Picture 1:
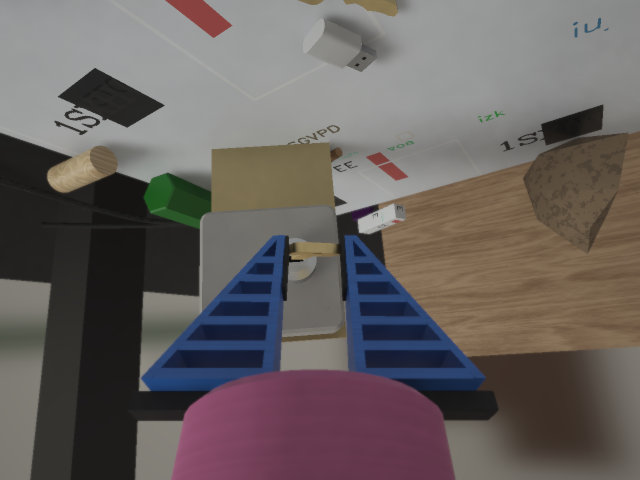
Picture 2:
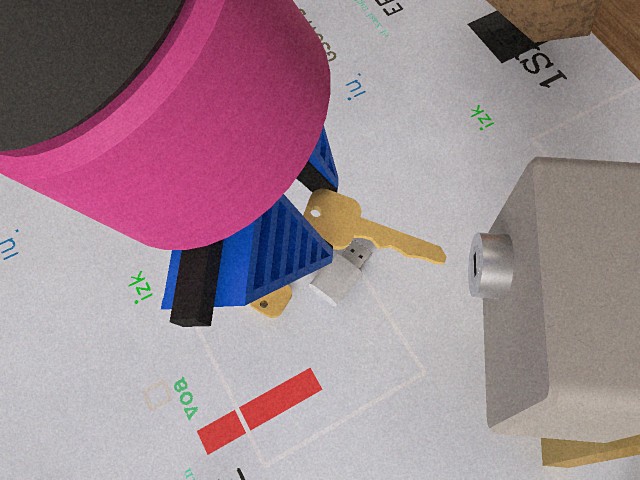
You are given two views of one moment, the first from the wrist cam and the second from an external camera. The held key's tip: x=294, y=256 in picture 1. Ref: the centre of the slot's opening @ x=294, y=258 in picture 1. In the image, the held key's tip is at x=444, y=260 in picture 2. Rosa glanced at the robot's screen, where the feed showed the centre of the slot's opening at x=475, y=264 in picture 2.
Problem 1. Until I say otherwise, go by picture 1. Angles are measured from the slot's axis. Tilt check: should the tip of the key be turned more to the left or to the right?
right
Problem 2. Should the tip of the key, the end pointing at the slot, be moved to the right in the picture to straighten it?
Yes
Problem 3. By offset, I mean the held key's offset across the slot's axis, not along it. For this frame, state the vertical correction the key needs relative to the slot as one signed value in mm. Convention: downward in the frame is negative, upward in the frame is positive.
+1.4 mm
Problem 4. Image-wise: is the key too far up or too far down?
Too far down
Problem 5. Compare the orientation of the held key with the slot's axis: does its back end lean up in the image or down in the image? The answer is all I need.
down
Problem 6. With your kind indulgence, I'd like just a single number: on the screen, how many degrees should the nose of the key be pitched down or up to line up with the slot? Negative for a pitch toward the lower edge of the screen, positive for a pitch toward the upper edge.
-9.0°
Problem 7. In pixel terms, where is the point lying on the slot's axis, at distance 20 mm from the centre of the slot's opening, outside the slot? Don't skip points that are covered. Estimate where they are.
x=293, y=249
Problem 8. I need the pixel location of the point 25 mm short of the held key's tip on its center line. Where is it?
x=304, y=253
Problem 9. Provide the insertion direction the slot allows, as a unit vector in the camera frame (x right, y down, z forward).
[-0.01, 0.27, 0.96]
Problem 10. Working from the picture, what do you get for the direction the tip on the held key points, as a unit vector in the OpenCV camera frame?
[-0.25, 0.11, 0.96]
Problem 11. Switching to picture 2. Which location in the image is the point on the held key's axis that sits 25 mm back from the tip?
x=377, y=236
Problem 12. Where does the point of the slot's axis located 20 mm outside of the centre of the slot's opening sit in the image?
x=417, y=260
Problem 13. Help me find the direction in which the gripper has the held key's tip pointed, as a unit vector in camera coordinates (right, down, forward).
[0.94, 0.34, 0.02]
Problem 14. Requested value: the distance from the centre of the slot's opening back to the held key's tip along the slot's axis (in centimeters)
1.10
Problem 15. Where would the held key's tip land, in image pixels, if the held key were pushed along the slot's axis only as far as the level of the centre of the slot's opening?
x=476, y=263
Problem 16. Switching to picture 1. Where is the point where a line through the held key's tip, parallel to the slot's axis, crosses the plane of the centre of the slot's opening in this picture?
x=295, y=261
